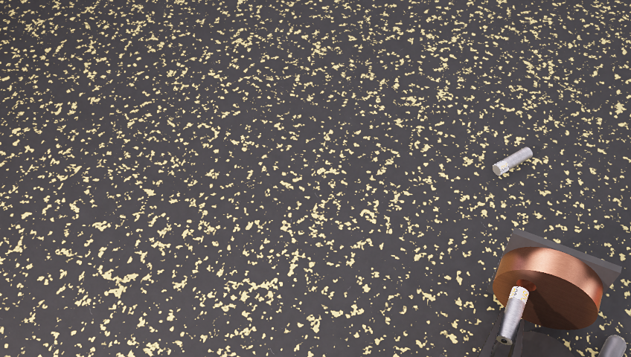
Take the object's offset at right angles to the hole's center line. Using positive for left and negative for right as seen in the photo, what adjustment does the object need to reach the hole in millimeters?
-3.0 mm
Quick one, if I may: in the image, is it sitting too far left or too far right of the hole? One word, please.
left
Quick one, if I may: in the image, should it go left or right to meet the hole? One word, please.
right
